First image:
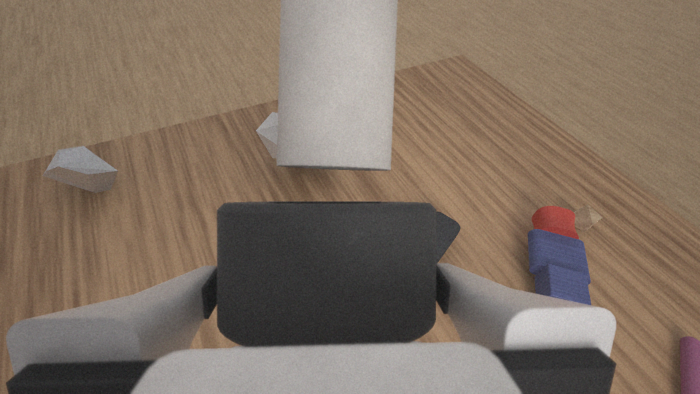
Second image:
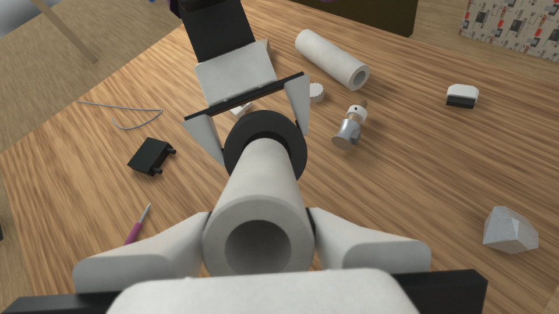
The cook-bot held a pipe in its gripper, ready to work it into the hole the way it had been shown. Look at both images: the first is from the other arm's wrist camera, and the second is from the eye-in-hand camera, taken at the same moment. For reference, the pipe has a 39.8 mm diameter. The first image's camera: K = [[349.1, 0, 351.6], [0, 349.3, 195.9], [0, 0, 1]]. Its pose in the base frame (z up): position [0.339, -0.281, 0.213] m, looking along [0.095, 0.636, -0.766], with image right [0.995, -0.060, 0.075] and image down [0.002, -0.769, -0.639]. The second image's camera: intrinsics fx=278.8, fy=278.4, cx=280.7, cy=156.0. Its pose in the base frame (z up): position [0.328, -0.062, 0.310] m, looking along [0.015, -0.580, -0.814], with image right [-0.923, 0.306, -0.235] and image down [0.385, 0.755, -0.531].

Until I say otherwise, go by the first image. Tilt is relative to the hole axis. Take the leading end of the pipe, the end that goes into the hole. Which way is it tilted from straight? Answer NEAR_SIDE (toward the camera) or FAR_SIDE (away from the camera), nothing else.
FAR_SIDE
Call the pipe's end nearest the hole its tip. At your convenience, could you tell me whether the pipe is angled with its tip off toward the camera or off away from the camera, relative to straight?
Away
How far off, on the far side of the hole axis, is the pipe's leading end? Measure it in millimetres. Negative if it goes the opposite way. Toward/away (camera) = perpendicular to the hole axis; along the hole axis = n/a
+1.8
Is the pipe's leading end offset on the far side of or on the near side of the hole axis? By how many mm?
1.8 mm to the far side
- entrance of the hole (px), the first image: (327, 202)
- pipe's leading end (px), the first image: (334, 168)
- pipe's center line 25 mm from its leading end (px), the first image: (336, 96)
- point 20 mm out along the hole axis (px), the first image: (327, 145)
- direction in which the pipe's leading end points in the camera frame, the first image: [-0.04, 1.00, 0.05]
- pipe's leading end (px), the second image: (265, 162)
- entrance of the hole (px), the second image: (266, 155)
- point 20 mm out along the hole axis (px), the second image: (267, 161)
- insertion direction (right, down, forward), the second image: [-0.09, -0.24, 0.97]
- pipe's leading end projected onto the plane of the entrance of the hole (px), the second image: (264, 158)
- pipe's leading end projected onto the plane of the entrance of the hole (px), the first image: (334, 202)
